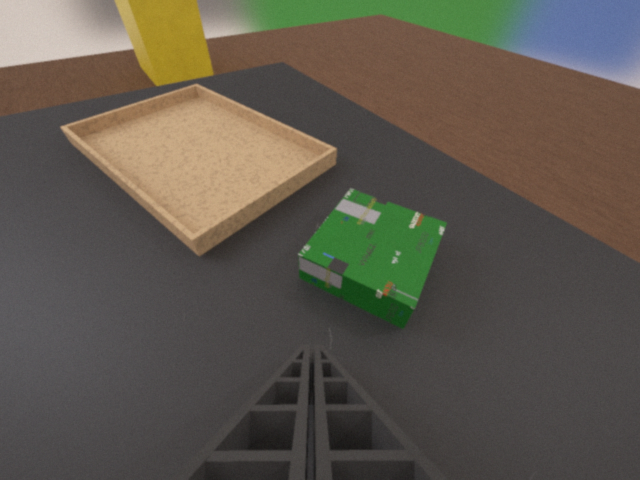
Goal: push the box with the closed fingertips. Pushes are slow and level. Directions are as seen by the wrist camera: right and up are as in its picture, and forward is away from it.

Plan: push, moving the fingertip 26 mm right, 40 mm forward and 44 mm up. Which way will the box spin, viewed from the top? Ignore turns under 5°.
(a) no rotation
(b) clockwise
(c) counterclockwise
b

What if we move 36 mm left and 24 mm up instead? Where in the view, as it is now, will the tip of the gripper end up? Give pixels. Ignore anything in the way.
(237, 312)

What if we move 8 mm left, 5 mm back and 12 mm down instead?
(293, 393)

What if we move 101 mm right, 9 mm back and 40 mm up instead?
(535, 282)
